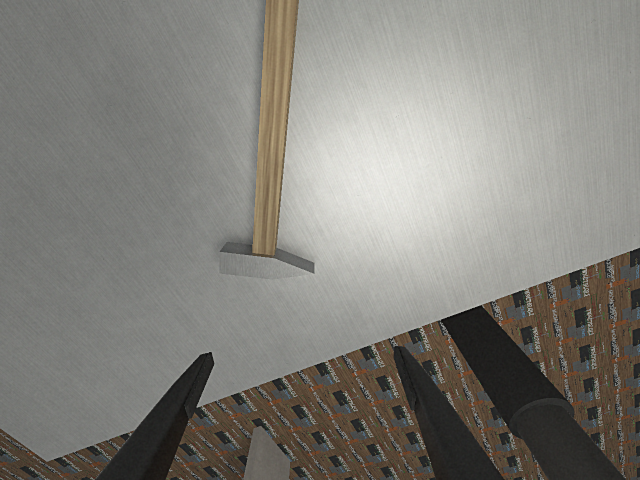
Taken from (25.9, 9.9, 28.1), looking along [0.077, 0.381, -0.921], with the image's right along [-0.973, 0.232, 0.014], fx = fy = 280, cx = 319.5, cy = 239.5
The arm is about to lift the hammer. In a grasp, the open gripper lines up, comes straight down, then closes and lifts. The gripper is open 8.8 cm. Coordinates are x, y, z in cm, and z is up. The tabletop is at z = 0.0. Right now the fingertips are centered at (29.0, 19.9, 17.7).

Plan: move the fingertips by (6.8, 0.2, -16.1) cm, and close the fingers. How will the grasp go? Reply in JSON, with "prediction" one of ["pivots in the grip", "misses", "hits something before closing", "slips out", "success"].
{"prediction": "success"}
